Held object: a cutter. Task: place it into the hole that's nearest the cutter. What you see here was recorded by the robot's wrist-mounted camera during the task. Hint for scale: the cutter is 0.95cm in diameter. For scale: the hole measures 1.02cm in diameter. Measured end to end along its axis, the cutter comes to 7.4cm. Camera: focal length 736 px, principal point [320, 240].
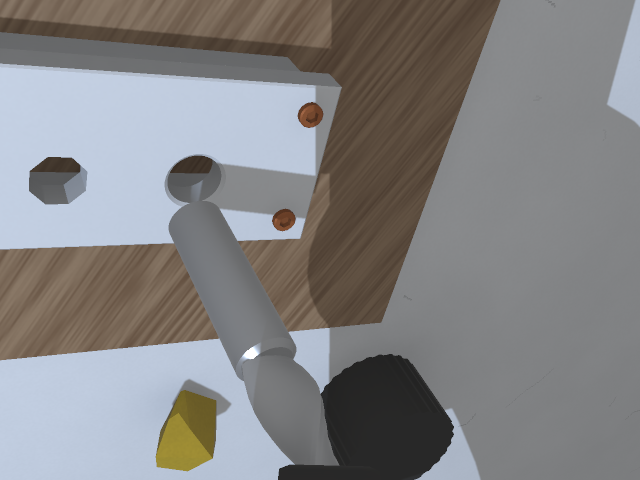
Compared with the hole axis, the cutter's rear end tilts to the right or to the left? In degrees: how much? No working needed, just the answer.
Right, 1 deg
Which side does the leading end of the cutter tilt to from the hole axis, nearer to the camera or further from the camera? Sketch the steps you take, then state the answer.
If it were straight, the cutter would be seen about 38° from end-on
It's seen about 45° from end-on
Its rear end leans 45 - 38 = 7° further from the camera, so its leading end points nearer to the camera
Answer: Nearer
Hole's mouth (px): [195, 181]
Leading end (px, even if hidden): [193, 219]
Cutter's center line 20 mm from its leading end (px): [235, 300]
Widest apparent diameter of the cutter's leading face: 44 px
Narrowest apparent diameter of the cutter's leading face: 31 px
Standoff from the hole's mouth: 11.0 mm
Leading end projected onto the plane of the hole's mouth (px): [177, 185]
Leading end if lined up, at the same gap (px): [212, 214]
